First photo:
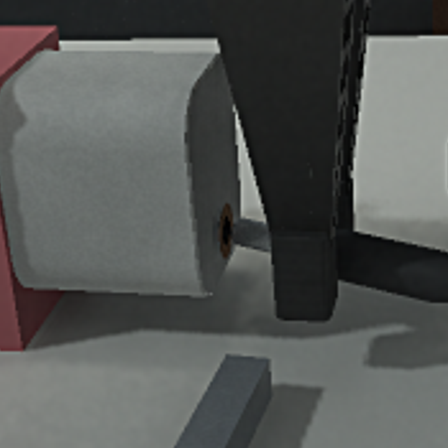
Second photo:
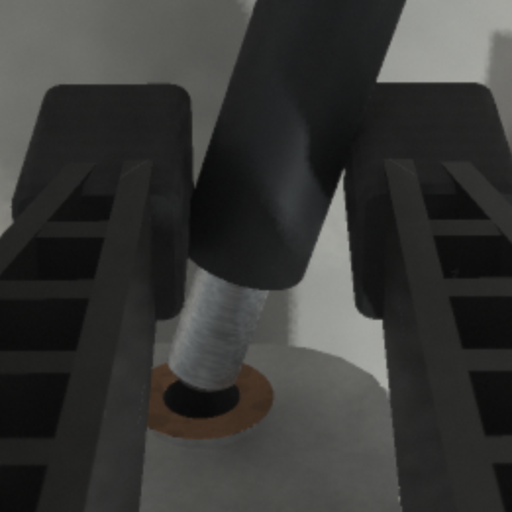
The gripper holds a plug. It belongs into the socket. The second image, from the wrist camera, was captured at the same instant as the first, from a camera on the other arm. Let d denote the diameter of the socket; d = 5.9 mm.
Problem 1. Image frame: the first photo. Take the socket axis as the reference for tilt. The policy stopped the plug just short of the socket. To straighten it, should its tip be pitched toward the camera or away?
Its tip should be pitched toward the camera.
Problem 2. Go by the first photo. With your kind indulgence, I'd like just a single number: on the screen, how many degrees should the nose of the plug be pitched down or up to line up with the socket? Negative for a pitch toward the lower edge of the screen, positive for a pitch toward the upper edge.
-9°
